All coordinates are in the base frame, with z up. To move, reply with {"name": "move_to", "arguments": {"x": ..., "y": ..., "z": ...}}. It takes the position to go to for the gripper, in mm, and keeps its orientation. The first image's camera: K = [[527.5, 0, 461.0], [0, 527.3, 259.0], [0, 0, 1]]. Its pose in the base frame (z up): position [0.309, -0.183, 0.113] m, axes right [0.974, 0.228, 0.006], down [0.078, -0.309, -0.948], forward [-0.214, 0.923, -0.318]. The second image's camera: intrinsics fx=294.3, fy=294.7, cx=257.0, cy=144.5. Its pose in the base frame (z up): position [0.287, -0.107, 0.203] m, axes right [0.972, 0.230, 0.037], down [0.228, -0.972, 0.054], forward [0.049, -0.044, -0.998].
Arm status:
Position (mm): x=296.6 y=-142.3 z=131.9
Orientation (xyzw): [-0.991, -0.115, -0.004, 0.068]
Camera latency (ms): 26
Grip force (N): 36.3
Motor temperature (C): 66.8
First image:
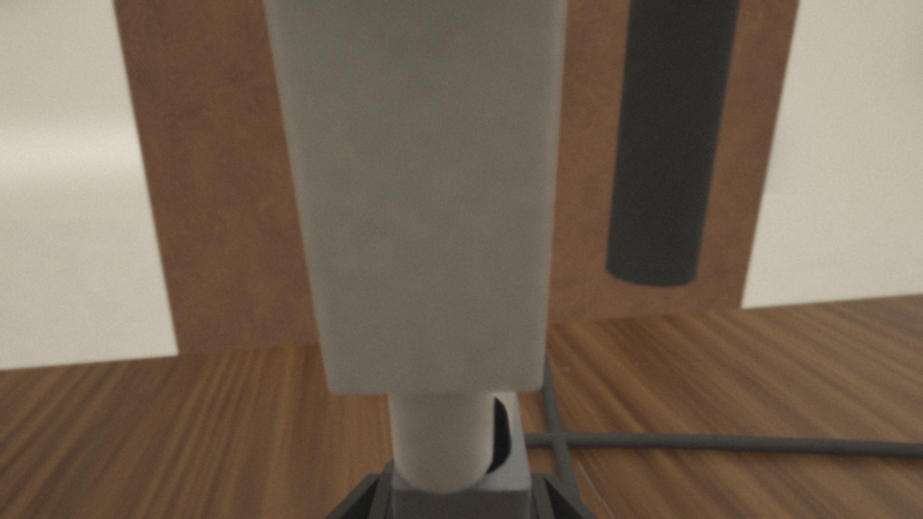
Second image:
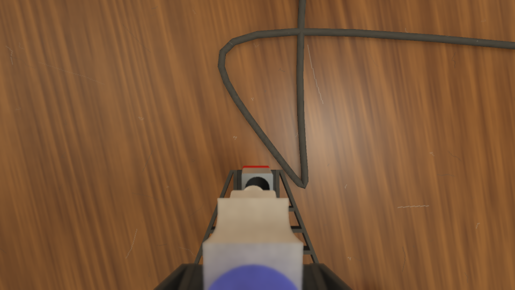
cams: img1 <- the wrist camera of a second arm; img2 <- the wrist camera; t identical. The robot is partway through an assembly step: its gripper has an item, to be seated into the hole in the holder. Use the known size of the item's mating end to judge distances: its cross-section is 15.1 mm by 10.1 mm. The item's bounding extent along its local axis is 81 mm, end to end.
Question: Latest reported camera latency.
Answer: 26 ms

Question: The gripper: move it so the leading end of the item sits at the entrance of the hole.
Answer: {"name": "move_to", "arguments": {"x": 297.7, "y": -139.1, "z": 131.0}}
